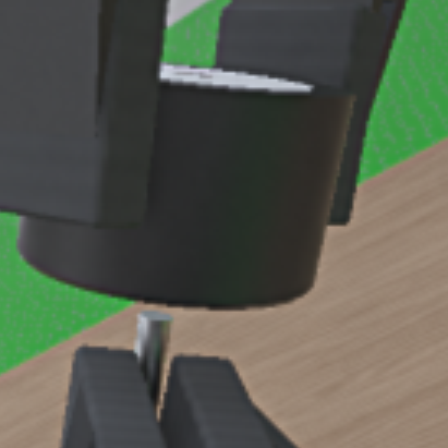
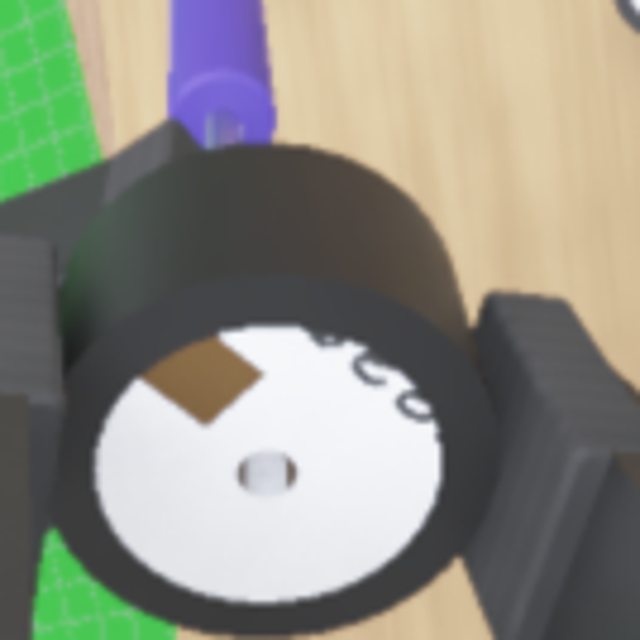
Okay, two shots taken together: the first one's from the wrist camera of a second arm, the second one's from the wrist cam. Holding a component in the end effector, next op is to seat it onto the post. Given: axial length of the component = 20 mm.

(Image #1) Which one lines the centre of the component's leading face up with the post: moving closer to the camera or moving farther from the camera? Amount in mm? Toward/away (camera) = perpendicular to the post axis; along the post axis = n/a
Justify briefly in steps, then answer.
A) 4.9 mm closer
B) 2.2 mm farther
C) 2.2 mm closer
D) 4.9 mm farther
Image #1: leading end at (163, 268), post at (156, 315)
Image #2: leading end at (256, 322), post at (230, 301)
Let g be the gap along the axis, d the offset away from image #1's camera, and s the offset to the right in image #1
s ≈ 0.0 mm
In image #1 it looks 5.2 mm out along the axis: 0.96 g + 0.27 d = 5.2
In image #2 it looks 2.0 mm across the axis (right is positive): 0.93 d + 0.38 s = 2.0
Solving: g = 4.8 mm, d = 2.2 mm
Answer: C
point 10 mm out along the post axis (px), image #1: (169, 223)
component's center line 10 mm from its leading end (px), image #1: (177, 174)
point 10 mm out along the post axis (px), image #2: (233, 368)
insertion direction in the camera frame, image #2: [0.04, -0.60, 0.80]
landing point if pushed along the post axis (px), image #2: (254, 291)
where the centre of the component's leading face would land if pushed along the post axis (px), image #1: (156, 310)
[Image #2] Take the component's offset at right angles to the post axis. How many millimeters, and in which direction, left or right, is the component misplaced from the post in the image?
2.0 mm, right
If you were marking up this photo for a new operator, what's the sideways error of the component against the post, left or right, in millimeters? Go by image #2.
Right, 2.0 mm
